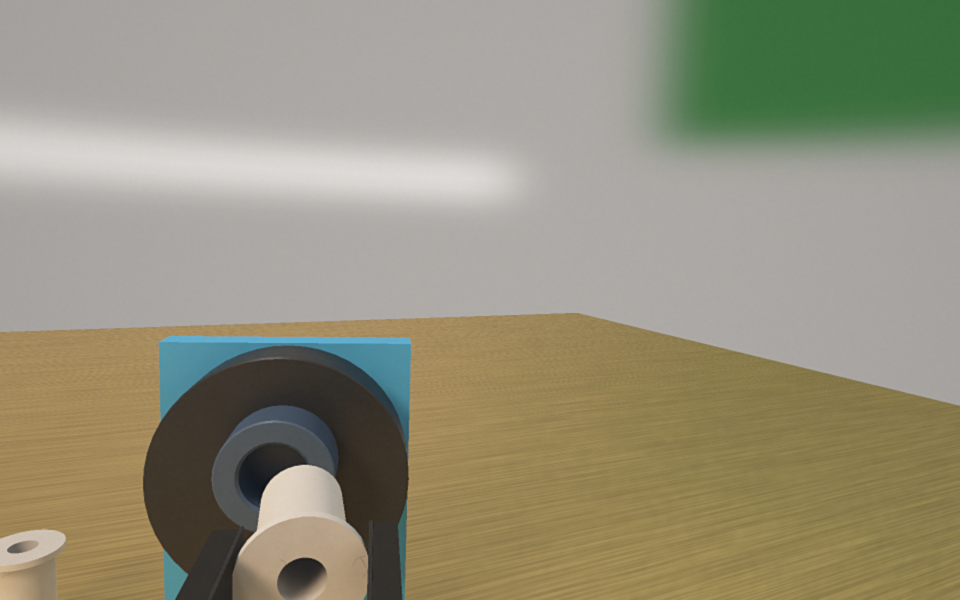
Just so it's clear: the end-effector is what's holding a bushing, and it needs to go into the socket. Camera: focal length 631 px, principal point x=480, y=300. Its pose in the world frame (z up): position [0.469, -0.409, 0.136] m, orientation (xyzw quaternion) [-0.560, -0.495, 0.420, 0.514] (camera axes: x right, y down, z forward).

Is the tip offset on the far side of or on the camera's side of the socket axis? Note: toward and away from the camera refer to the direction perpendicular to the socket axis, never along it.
Camera's side

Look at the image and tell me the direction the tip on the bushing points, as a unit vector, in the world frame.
[-0.99, -0.12, 0.00]

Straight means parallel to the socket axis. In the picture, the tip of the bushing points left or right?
left

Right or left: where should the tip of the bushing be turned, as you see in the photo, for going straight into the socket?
right

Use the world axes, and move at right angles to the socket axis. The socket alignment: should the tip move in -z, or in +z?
-z

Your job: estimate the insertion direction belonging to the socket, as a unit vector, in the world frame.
[-1.00, 0.00, 0.00]

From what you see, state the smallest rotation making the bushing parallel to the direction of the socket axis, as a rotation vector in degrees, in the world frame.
[0, 0, -7]

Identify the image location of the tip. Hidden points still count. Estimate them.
x=302, y=502

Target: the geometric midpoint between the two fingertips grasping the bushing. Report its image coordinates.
x=307, y=551

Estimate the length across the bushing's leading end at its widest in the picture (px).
83 px

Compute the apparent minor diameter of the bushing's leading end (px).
73 px

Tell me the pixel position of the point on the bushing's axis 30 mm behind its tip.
x=302, y=580

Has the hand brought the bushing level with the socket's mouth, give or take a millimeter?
No

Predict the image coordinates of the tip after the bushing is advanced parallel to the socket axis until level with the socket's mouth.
x=312, y=463

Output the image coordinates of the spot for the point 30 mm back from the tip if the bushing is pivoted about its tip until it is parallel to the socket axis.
x=280, y=581
